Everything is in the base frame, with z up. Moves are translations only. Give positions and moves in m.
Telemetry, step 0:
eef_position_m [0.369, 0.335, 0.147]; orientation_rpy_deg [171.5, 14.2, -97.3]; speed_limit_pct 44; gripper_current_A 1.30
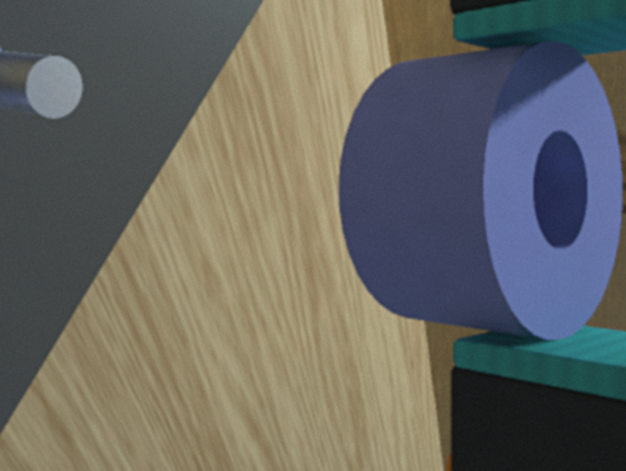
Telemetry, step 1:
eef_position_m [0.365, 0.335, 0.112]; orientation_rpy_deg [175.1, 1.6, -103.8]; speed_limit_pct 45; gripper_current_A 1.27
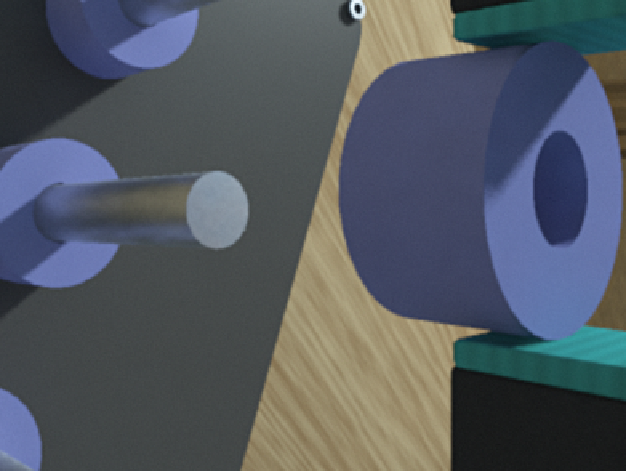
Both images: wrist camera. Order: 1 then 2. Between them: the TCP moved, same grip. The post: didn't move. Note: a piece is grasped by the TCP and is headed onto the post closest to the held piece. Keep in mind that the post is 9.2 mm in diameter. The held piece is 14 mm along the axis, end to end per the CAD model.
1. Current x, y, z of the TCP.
[0.365, 0.335, 0.112]
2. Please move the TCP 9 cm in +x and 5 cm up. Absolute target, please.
[0.455, 0.335, 0.162]
